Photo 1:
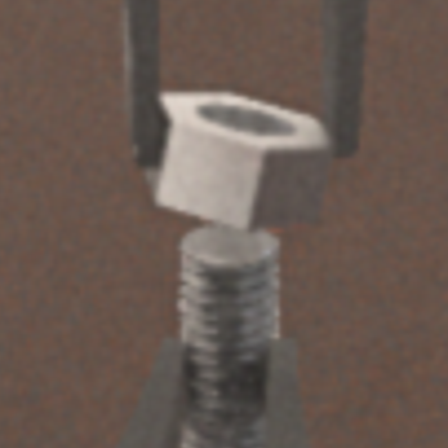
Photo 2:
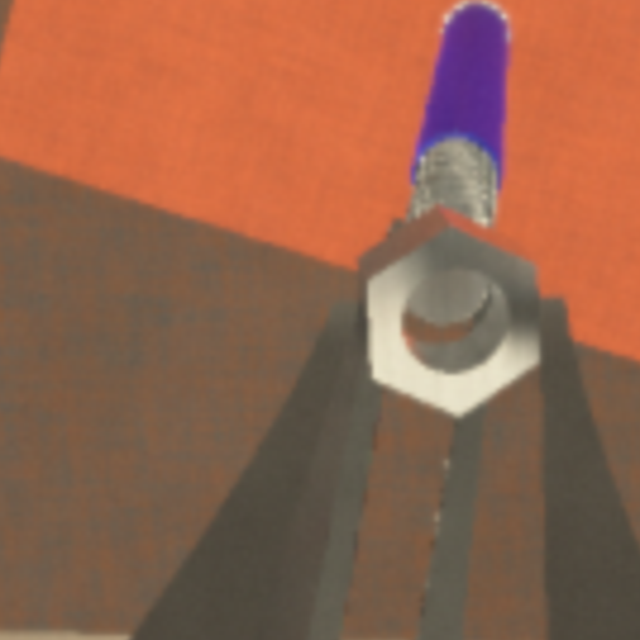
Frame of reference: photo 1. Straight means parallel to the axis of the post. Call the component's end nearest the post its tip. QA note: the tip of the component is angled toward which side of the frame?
Left

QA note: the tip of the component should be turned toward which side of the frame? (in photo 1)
Right

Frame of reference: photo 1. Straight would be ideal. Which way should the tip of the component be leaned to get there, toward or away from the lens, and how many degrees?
Away from the lens, 4°

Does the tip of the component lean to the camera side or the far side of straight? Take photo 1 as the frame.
It leans to the camera side, by 4°.
